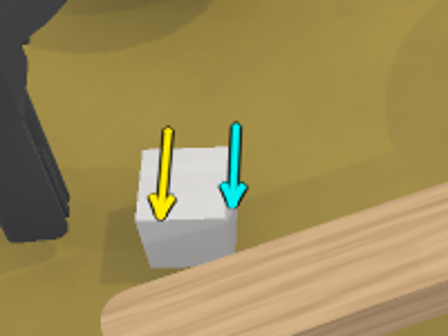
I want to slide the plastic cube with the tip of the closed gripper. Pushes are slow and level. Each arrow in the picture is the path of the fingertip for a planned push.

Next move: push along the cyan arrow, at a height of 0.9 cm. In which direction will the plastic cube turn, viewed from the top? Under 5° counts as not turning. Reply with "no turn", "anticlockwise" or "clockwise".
clockwise
